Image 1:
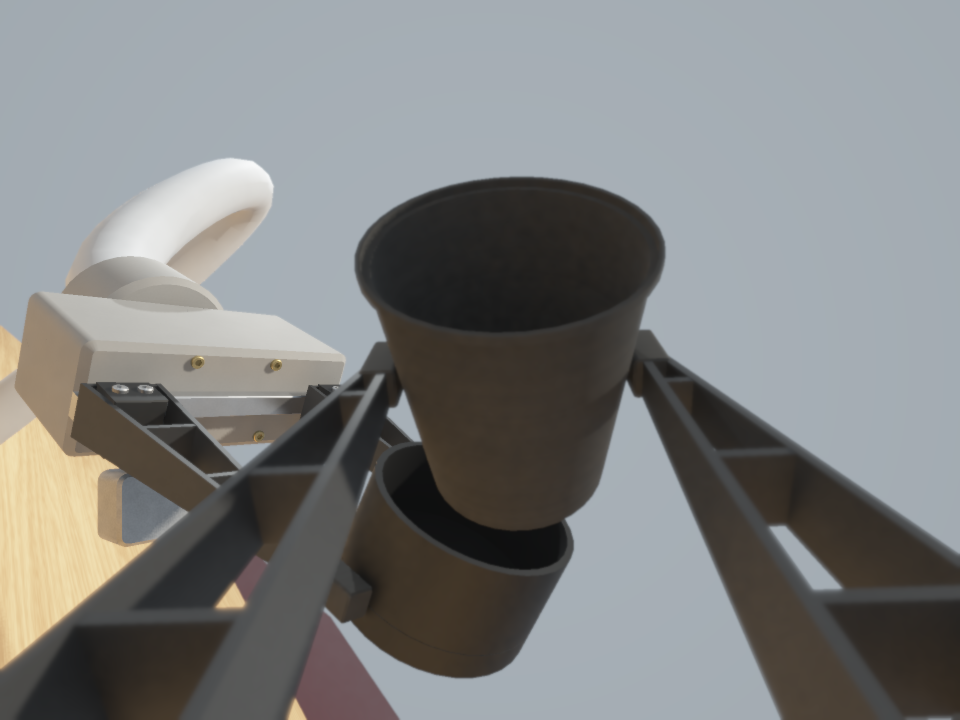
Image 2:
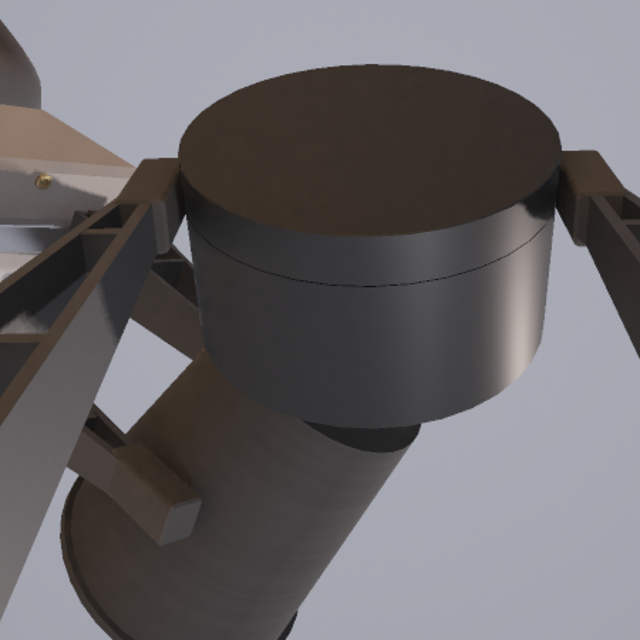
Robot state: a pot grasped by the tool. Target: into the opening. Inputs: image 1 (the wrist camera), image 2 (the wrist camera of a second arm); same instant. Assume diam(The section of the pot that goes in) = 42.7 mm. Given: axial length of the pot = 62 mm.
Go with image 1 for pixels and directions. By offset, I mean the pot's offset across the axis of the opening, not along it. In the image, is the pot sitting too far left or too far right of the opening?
Right

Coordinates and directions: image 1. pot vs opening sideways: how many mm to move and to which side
4.8 mm, left

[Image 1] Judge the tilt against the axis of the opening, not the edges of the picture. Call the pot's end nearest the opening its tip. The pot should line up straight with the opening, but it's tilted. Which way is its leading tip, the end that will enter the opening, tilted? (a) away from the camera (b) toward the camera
a

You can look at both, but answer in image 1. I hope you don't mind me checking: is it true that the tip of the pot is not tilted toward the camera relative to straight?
Yes

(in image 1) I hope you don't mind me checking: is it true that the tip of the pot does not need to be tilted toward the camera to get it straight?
No

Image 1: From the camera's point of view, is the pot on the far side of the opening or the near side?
The near side

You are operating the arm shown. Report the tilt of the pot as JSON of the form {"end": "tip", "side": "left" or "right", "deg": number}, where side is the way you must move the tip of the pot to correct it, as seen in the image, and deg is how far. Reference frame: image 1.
{"end": "tip", "side": "left", "deg": 19.0}

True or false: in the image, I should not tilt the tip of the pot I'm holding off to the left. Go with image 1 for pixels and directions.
False
